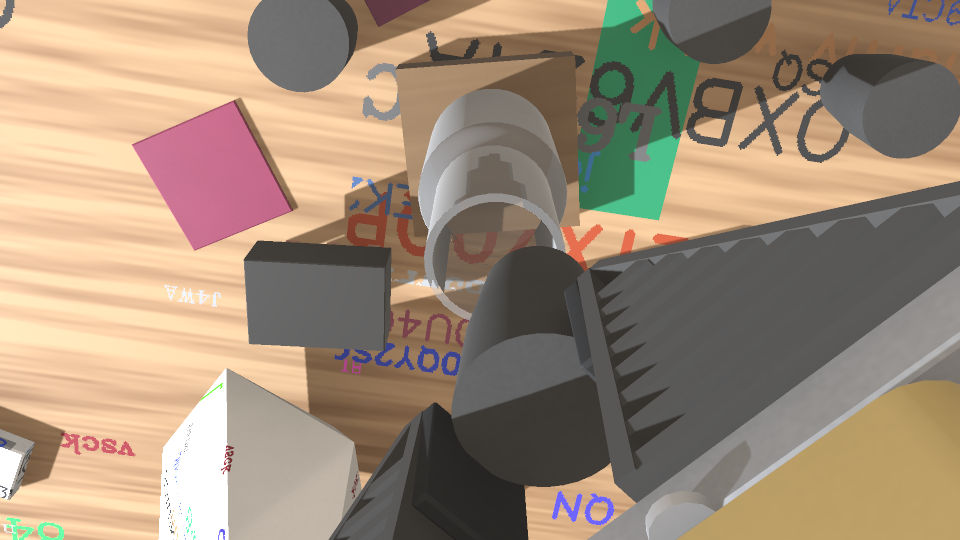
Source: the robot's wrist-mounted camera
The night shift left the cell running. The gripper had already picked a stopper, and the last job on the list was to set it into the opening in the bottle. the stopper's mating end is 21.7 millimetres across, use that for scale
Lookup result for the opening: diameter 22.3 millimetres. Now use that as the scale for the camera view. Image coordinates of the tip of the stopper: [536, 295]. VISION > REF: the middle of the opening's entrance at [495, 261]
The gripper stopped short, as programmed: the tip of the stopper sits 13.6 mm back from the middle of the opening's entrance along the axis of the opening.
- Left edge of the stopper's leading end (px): [483, 298]
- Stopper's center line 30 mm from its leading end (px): [542, 400]
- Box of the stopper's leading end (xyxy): [483, 246, 590, 341]
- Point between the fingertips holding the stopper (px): [542, 388]
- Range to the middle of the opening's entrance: 14.1 cm
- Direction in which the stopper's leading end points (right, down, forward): [0.04, -0.42, 0.91]
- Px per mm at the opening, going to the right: 5.6
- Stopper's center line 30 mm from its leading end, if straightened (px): [551, 393]
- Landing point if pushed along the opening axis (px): [532, 263]
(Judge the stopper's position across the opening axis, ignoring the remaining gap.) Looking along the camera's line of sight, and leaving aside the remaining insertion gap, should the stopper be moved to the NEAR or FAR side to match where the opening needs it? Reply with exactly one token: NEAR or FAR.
NEAR
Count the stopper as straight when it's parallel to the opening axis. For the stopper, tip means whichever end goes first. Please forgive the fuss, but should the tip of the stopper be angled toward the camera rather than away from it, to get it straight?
No
